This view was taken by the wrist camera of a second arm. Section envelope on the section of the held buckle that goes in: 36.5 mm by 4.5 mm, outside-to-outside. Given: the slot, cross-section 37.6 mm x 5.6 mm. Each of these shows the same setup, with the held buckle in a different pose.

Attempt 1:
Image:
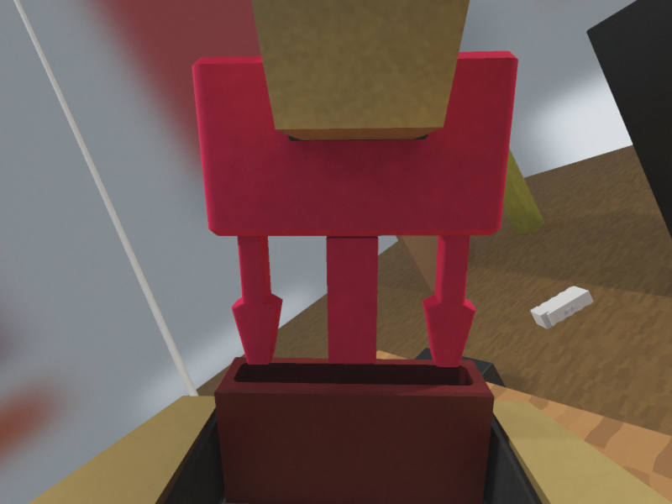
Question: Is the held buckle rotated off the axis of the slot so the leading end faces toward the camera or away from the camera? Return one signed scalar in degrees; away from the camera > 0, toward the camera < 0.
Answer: 0

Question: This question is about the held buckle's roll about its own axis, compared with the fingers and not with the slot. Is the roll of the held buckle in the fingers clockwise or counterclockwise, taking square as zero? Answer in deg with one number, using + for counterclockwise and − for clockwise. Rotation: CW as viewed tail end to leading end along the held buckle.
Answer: 0

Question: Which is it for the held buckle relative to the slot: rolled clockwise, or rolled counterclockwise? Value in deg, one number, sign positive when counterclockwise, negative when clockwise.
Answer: 0

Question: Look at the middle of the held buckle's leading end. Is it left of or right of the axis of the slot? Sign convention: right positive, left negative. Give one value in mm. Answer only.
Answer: 0.0
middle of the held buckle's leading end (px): (352, 357)
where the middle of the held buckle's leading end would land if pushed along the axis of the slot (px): (352, 373)
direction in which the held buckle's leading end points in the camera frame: [0.01, 0.97, 0.25]

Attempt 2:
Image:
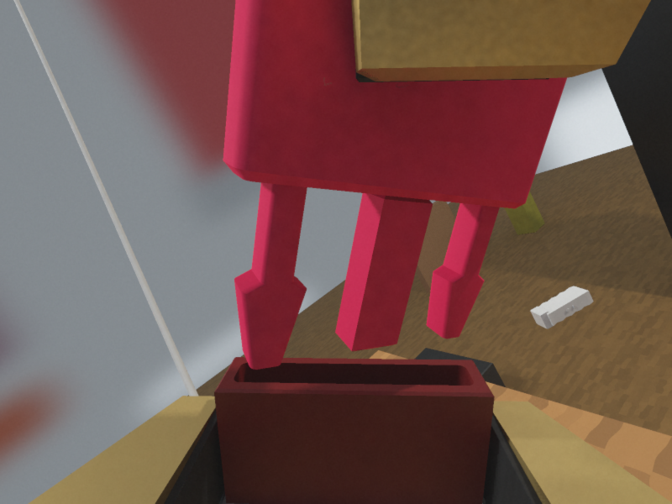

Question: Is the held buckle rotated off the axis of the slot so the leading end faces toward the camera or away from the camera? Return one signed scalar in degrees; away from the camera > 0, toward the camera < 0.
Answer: 2

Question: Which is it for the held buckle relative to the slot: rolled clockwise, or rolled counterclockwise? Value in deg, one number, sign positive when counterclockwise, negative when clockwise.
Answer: 31

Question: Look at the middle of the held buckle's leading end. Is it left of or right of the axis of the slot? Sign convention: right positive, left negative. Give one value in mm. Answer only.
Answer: 1.9
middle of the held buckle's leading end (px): (365, 341)
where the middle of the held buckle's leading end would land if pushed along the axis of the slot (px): (364, 400)
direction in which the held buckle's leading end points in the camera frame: [-0.17, 0.94, 0.29]

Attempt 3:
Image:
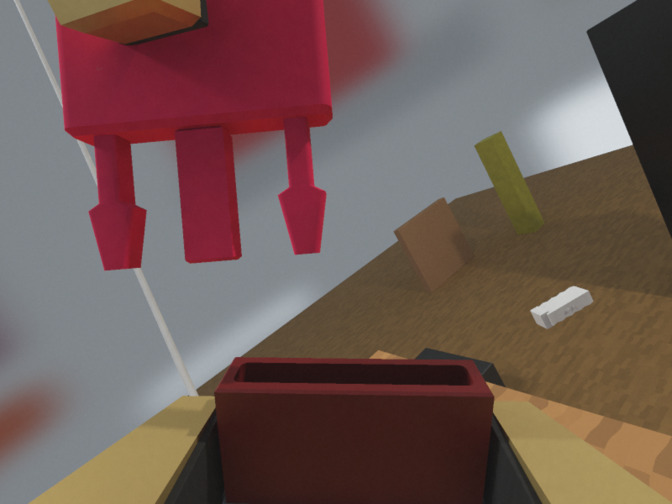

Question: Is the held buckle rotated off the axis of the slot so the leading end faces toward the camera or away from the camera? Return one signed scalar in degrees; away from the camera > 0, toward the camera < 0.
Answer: -15

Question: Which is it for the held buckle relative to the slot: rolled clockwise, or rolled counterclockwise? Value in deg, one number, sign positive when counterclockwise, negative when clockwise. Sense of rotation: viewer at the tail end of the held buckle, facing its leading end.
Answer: 1

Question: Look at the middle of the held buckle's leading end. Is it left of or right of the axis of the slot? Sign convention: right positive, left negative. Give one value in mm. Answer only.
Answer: -20.7
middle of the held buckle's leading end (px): (214, 261)
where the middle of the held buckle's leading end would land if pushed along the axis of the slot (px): (225, 365)
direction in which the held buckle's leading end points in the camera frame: [0.08, 1.00, 0.00]

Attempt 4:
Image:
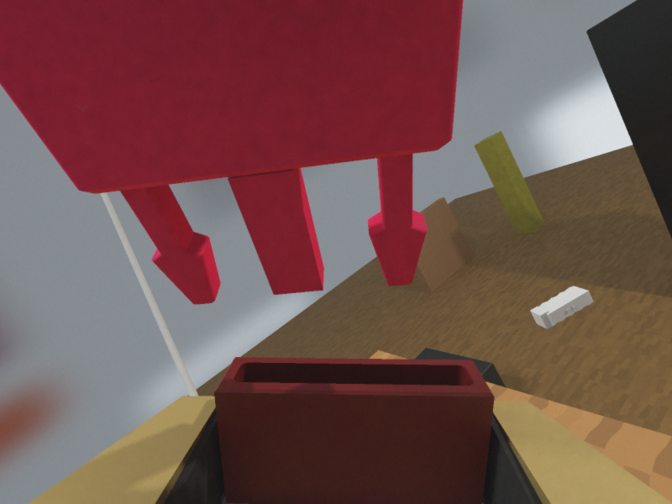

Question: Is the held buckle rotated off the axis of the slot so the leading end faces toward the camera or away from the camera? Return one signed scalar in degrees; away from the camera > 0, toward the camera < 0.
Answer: 28

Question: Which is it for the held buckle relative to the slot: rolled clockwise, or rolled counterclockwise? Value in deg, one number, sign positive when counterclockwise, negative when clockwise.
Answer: 0

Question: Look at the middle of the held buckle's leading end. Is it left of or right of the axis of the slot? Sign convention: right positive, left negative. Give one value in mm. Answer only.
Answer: -7.8
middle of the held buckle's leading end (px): (300, 283)
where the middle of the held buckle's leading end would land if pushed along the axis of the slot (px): (303, 375)
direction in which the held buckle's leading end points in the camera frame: [0.14, 0.73, 0.67]

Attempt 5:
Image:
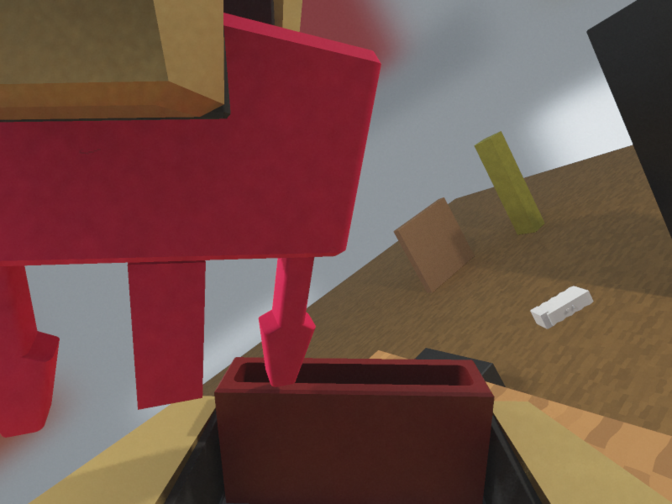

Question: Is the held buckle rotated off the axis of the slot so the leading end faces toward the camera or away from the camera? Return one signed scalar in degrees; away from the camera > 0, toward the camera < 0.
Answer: 11

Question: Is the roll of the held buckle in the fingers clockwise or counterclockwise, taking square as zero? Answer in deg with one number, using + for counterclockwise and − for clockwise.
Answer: 27

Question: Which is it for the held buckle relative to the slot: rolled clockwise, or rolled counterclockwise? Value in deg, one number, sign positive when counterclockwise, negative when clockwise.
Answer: 27

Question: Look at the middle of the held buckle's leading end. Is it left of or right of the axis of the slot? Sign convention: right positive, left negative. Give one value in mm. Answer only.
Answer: -25.7
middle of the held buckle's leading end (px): (171, 393)
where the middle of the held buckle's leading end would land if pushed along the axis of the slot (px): (175, 421)
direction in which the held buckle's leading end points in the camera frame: [-0.16, 0.91, 0.39]

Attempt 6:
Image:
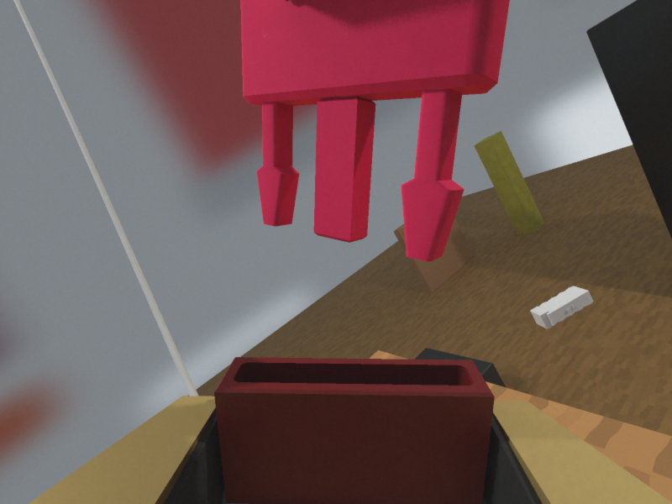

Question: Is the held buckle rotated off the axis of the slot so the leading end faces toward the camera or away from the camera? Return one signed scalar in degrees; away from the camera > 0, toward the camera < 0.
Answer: 1

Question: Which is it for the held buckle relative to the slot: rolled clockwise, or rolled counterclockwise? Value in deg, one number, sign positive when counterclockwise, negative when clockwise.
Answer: -37

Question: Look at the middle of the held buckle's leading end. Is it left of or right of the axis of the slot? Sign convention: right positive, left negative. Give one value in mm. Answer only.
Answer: -1.8
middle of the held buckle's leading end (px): (340, 237)
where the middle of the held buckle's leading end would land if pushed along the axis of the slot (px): (341, 357)
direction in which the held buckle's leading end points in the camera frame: [-0.04, 0.96, 0.26]

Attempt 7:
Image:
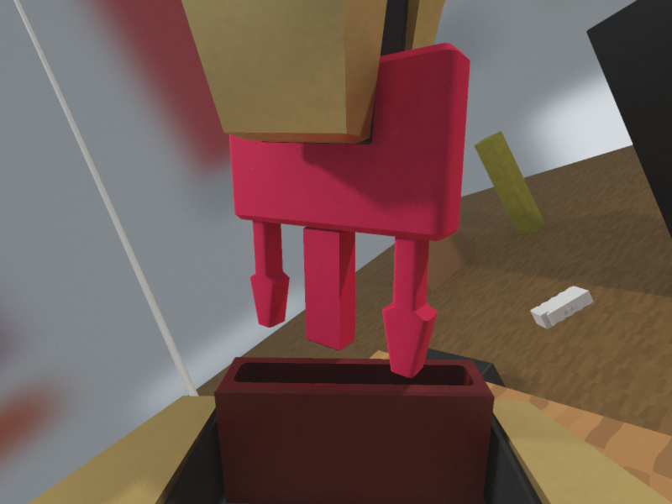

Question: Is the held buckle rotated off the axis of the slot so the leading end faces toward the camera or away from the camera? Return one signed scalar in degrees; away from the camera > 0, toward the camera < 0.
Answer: -2

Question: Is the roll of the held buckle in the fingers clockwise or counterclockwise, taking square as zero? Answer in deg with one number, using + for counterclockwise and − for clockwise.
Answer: -11

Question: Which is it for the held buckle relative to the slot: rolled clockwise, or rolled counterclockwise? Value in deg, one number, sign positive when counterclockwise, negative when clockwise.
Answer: -34

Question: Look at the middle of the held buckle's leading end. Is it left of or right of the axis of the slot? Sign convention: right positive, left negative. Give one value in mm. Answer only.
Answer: -3.6
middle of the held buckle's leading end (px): (330, 341)
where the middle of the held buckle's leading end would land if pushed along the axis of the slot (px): (330, 355)
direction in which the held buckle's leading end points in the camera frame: [0.01, 0.98, 0.22]

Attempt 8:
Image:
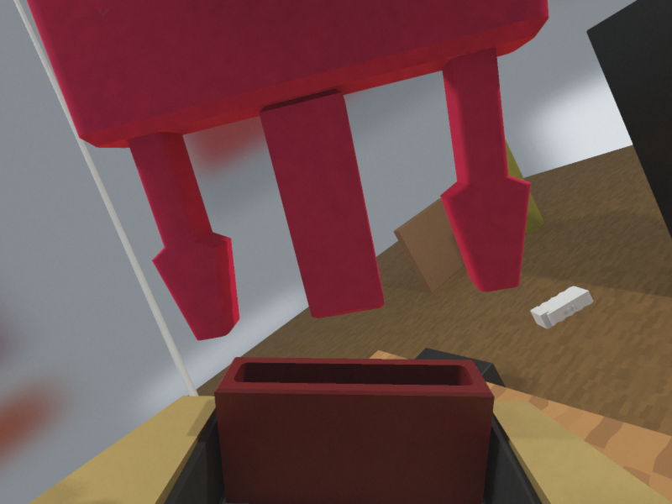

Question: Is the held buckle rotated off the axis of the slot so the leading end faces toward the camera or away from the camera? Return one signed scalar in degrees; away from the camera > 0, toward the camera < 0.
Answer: 0

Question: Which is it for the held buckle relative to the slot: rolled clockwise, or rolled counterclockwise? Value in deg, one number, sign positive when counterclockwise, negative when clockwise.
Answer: -2

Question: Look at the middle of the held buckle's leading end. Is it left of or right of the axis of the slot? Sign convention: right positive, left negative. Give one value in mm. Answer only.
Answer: -0.3
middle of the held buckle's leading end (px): (349, 306)
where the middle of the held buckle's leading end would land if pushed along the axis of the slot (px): (349, 454)
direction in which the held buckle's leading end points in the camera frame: [0.21, 0.95, 0.24]
